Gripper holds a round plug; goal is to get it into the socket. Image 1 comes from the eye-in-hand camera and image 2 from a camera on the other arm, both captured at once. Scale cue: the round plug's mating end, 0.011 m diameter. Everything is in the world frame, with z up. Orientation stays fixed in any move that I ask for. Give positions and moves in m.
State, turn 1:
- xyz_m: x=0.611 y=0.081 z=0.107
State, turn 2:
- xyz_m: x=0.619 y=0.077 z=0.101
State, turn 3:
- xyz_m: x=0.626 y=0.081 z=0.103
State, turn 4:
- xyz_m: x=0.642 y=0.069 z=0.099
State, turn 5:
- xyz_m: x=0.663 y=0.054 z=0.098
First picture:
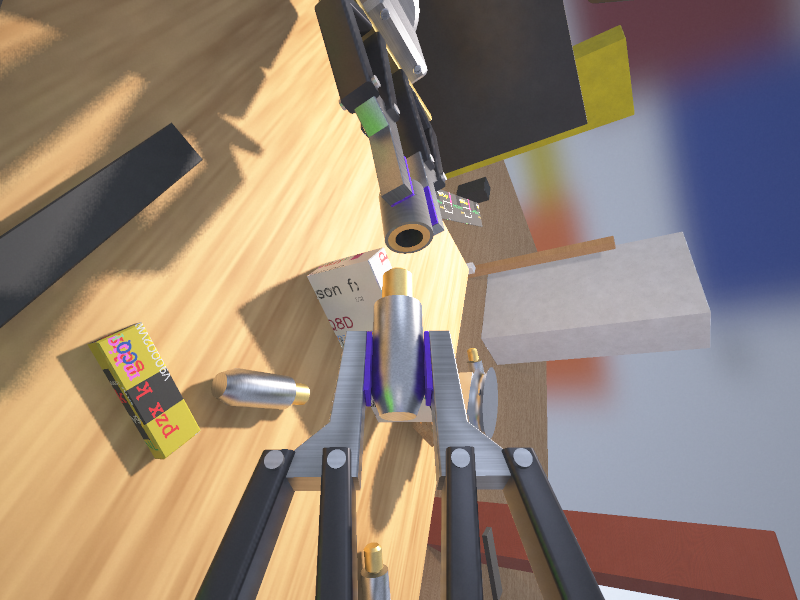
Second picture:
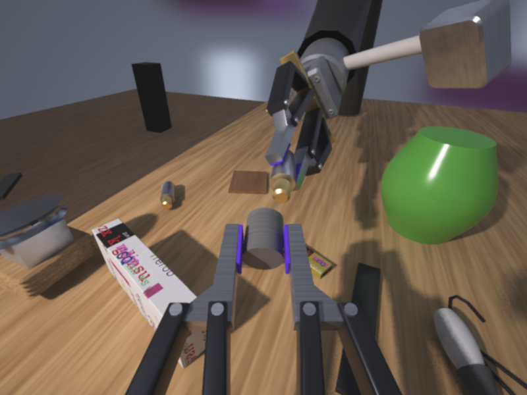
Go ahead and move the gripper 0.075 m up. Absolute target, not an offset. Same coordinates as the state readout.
x=0.663 y=0.054 z=0.173
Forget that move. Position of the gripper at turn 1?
x=0.611 y=0.081 z=0.107
